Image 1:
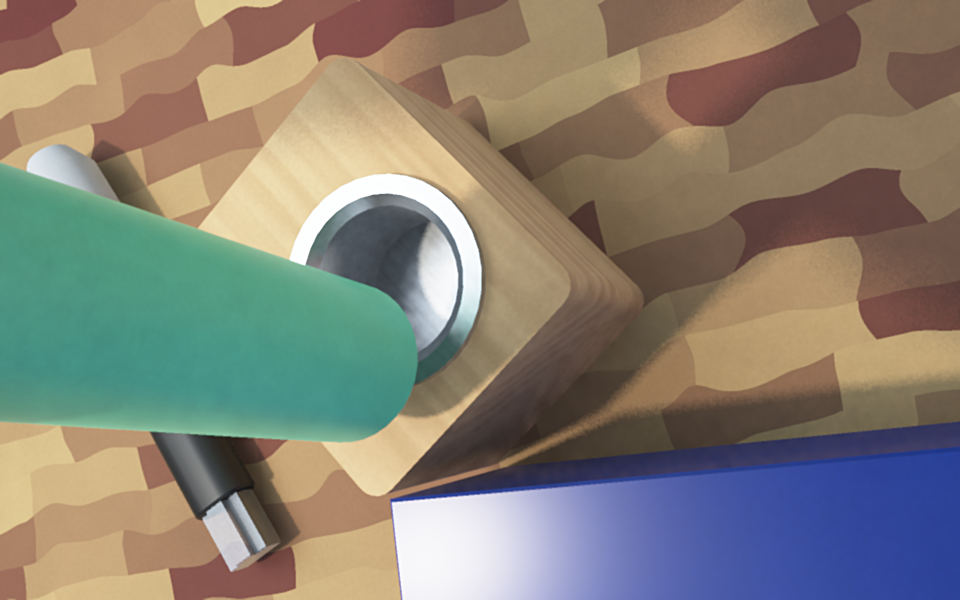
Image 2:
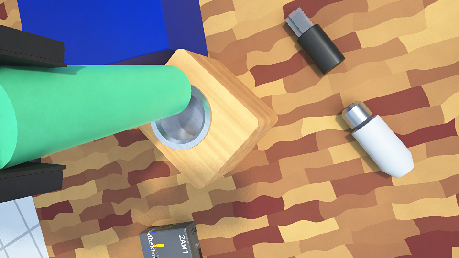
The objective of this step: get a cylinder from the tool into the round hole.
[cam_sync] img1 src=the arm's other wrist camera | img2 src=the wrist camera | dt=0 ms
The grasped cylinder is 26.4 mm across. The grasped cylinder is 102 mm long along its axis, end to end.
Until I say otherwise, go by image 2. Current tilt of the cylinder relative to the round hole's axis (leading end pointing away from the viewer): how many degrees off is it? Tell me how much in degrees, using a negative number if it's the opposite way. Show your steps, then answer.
If it were straight, the cylinder would be seen about 29° from end-on
It's seen about 27° from end-on
Its tail end leans 29 - 27 = 2° toward the viewer, so its leading end points away from the viewer
Final answer: 2

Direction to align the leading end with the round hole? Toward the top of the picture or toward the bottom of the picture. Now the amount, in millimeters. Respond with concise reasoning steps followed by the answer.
Leading end at (168, 90), round hole at (179, 116)
Gap along the axis ≈ 11.5 mm
Pushed straight in, it lands at (178, 91)
Its miss has a component of 25.1 px toward the top of the picture
Scale that way ≈ 1.79 px/mm
Offset = 25.1 / 1.79 = 14.0 mm
Final answer: 14.0 mm down

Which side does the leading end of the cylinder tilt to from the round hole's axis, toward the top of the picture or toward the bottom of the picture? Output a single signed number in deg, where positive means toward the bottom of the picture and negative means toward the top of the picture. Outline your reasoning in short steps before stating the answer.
Leading end at (168, 90)
50 mm back along its center line: (109, 99)
If it were straight, that would be at (104, 86)
The difference has a component of 13.5 px toward the bottom of the picture
At about 2.59 px/mm, that's 13.5 / 2.59 = 5.2 mm
Its tail end leans asin(5.2 / 50) = 6° that way, so its leading end points toward the top of the picture
Final answer: -6

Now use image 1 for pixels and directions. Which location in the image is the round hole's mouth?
(380, 282)

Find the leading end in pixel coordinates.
(346, 362)

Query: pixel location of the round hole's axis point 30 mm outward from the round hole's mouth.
(289, 269)

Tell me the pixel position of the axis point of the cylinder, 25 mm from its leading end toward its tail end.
(257, 345)

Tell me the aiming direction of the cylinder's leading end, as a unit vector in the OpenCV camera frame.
[0.40, 0.15, 0.90]

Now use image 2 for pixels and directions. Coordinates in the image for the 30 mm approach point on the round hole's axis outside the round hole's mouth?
(149, 118)

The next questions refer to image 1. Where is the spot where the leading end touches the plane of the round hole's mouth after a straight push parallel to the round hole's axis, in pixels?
(378, 362)
